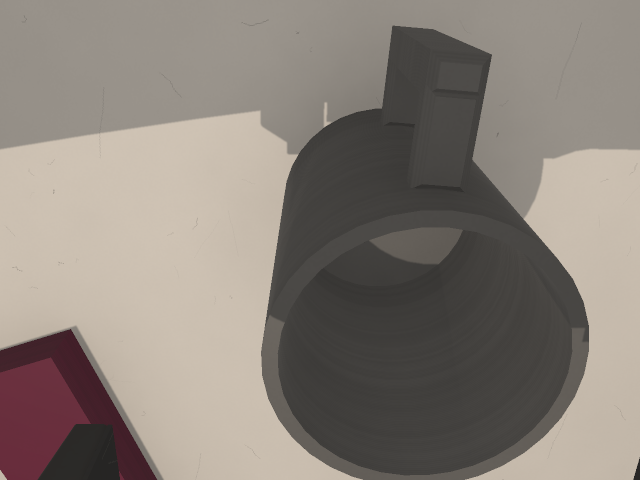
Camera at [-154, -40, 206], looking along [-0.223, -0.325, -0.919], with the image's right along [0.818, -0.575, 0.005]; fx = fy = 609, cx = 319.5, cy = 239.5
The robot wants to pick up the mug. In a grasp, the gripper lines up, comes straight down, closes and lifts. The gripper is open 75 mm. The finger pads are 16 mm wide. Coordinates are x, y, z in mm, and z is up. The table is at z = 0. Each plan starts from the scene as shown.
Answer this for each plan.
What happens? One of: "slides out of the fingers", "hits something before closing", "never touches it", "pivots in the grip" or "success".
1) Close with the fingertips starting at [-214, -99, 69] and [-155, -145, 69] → success
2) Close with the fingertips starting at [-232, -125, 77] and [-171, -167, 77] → slides out of the fingers
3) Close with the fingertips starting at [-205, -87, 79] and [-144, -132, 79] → success
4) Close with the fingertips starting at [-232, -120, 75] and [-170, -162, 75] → slides out of the fingers
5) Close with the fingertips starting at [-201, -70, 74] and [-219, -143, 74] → slides out of the fingers
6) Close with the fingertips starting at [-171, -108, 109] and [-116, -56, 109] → never touches it
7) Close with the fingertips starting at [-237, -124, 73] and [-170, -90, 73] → hits something before closing
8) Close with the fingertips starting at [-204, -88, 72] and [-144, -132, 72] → success
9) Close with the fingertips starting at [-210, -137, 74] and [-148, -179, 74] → hits something before closing
